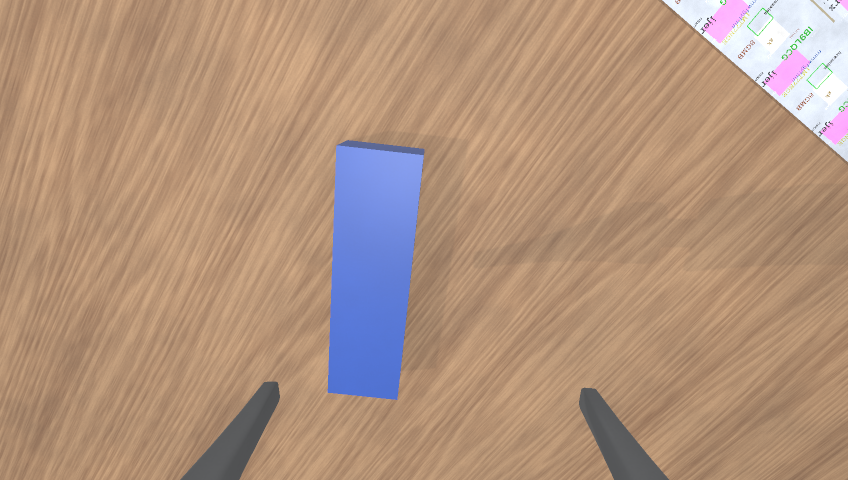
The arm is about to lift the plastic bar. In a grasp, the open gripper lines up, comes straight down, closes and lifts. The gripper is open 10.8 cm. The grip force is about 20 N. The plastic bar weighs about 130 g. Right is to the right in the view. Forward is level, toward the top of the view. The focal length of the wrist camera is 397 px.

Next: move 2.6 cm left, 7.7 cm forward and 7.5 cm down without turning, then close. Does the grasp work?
Yes.
